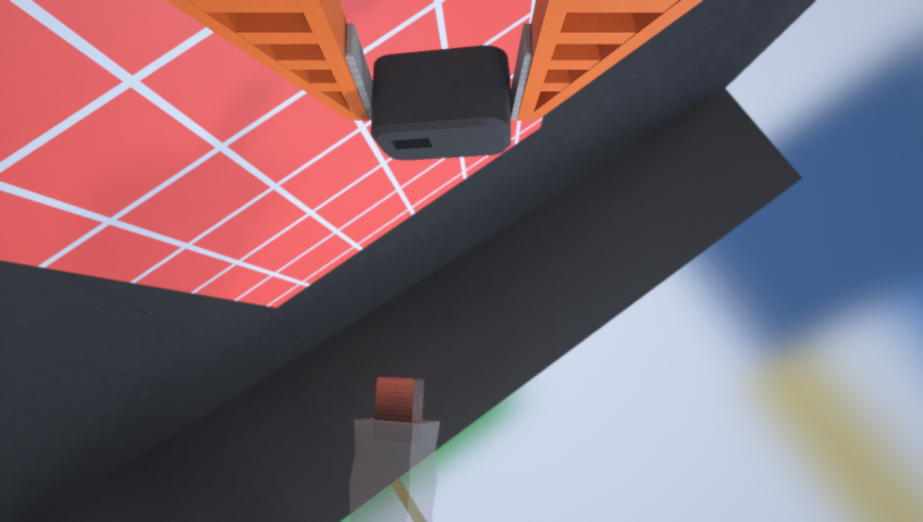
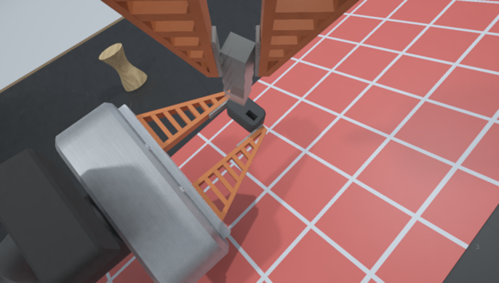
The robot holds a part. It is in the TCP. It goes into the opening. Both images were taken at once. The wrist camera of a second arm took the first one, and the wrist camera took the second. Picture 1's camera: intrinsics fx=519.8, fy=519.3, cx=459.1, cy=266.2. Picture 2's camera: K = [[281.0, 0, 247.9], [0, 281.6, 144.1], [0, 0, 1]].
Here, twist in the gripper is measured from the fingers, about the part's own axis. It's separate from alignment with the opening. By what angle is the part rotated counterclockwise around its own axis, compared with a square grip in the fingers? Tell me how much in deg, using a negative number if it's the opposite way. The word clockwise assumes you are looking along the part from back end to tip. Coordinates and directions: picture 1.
-26
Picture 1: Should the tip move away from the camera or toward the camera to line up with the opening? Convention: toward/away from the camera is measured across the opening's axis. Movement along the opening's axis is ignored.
away
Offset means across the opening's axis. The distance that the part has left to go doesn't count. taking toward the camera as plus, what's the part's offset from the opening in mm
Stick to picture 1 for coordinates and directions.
+11.0 mm
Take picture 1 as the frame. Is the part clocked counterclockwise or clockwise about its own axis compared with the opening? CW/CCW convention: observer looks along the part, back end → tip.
counterclockwise
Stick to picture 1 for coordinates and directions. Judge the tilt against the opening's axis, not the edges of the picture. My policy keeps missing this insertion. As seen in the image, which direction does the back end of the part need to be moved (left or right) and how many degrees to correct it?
Right, 2 degrees
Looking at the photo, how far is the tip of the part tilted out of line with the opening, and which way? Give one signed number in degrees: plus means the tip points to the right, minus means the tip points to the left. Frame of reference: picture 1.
2°
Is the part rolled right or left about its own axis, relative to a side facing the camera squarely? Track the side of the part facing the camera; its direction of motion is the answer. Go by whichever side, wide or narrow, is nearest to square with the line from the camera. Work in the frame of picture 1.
left
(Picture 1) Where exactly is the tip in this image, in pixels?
[400, 378]
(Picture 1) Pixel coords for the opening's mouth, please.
[411, 144]
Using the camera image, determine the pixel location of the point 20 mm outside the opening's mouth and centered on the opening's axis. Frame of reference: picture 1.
[409, 240]
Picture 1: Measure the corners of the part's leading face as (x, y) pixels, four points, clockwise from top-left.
[377, 377], [387, 377], [424, 379], [414, 378]
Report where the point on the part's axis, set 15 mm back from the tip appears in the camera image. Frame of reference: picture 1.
[394, 475]
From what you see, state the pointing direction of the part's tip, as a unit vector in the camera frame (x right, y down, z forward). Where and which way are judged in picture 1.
[0.04, -0.98, 0.21]
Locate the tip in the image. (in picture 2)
[238, 98]
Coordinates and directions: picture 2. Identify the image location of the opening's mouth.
[251, 115]
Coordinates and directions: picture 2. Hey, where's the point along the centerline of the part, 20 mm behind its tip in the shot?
[238, 82]
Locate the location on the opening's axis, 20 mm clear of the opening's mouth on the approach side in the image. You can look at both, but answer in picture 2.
[252, 104]
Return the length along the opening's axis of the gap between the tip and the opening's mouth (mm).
45.9
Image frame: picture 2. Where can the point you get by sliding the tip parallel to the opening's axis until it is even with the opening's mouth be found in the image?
[238, 125]
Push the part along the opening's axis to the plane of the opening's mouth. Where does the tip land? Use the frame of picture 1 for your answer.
[407, 117]
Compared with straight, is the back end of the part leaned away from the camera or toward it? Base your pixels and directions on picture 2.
Toward the camera
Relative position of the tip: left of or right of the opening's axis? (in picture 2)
left
